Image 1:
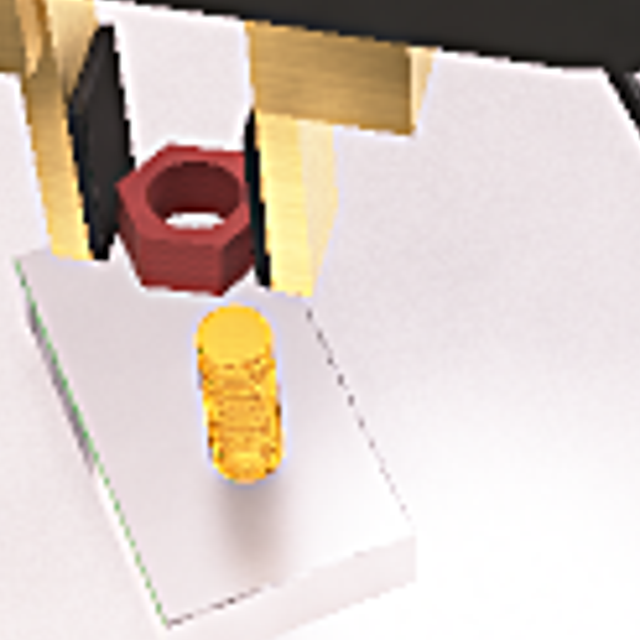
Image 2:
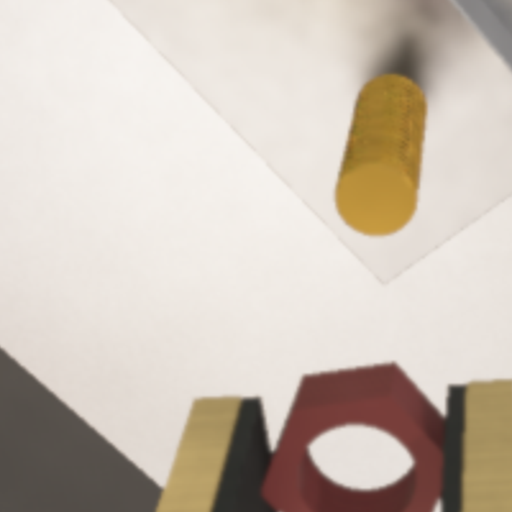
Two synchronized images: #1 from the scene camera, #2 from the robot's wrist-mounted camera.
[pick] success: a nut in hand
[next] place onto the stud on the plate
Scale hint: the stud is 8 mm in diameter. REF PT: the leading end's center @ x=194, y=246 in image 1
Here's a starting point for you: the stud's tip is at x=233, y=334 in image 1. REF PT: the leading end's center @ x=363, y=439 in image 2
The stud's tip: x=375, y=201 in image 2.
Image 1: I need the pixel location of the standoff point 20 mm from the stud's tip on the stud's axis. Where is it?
x=219, y=218

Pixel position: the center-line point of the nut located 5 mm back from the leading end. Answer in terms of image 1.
x=194, y=207

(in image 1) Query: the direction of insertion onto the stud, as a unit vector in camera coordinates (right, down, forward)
[-0.03, 0.62, 0.78]

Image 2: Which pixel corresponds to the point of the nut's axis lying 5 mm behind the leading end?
x=358, y=468

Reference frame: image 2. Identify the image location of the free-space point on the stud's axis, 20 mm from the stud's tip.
x=357, y=312

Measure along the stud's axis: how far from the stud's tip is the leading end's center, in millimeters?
26.3 mm

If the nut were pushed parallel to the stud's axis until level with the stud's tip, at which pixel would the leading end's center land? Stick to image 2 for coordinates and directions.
x=386, y=275

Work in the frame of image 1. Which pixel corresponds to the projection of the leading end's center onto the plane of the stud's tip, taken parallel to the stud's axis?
x=215, y=399

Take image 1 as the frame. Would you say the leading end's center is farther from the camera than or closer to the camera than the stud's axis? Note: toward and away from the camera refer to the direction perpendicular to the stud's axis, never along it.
closer

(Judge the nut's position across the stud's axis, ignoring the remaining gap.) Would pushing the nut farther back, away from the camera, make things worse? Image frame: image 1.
No

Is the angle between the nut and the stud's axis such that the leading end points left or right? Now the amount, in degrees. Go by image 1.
left, 4.7°

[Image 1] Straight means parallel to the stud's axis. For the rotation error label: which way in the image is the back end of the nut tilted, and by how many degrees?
Right, 4.7°

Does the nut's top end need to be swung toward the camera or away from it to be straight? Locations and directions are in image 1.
The top end needs to be swung toward the camera.

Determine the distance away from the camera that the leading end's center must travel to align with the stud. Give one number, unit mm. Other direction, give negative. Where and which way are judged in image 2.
-7.7
